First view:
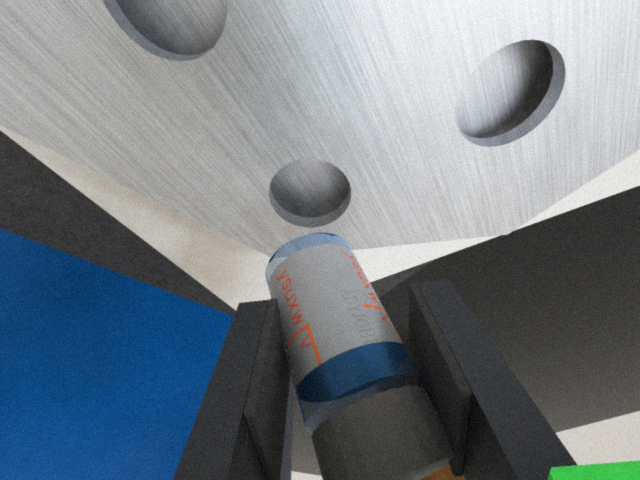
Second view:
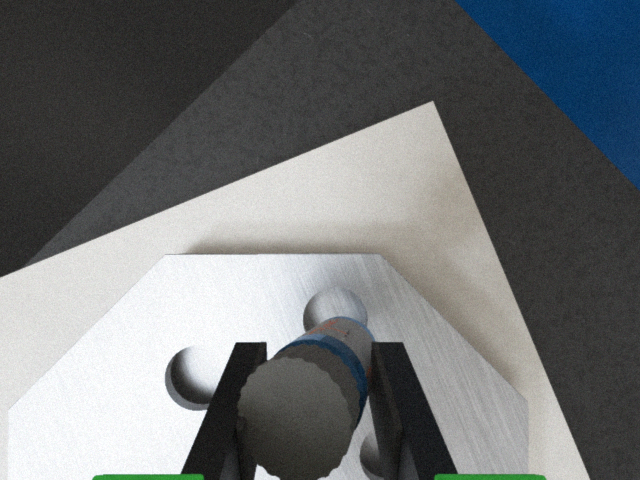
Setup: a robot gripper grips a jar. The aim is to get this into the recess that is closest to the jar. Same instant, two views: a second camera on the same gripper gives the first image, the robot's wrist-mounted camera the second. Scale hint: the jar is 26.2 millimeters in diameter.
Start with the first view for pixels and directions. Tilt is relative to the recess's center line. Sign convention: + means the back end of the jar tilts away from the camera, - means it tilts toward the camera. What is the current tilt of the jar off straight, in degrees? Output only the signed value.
+2
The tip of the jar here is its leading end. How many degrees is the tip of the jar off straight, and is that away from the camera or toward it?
2°, toward the camera
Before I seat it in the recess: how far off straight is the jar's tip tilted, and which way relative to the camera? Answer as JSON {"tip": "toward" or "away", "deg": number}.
{"tip": "toward", "deg": 2}
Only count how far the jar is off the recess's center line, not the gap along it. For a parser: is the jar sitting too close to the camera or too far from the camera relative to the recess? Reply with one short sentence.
It is too close to the camera.
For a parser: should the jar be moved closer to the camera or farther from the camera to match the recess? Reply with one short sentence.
It should be moved farther from the camera.
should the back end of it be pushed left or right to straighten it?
left
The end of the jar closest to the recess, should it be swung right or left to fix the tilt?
It should be swung right.
